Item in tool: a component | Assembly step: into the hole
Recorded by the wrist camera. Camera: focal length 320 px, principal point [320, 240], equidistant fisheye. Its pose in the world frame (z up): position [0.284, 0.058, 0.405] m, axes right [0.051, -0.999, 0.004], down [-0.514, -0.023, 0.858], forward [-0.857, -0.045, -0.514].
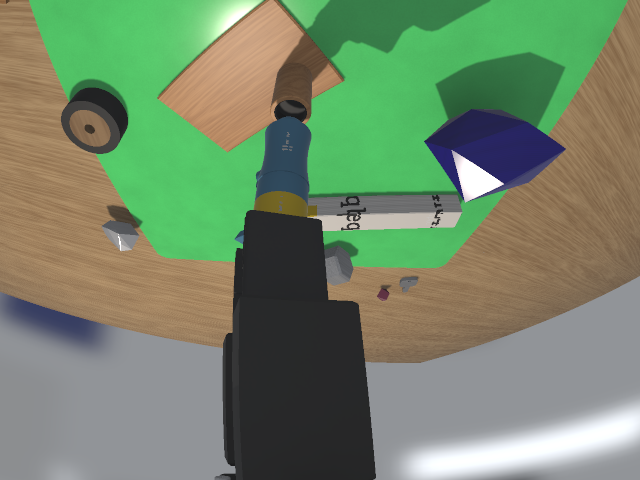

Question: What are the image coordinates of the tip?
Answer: [289, 126]
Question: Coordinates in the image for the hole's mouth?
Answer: [290, 113]
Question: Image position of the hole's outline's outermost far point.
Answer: [289, 124]
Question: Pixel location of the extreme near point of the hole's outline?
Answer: [291, 101]
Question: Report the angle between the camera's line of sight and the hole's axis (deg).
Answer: 37
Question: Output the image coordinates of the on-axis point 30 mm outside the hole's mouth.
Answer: [285, 159]
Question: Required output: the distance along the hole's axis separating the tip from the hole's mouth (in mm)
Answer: 9.6
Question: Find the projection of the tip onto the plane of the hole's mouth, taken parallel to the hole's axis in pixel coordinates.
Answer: [290, 113]
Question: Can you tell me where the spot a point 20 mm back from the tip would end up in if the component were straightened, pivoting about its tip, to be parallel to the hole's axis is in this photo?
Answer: [286, 159]
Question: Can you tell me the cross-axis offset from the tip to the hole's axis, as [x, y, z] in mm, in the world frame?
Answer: [0.2, 0.0, 0.0]
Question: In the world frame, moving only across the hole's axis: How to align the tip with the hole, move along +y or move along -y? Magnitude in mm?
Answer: 0.0 mm
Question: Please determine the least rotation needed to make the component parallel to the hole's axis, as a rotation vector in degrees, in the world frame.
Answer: [1, 2, 0]
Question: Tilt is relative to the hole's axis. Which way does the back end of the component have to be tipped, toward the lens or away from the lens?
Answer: Toward the lens
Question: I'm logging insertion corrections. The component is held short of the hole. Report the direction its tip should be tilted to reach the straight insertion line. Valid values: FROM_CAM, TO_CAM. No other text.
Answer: FROM_CAM
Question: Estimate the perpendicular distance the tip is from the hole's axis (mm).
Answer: 0.2
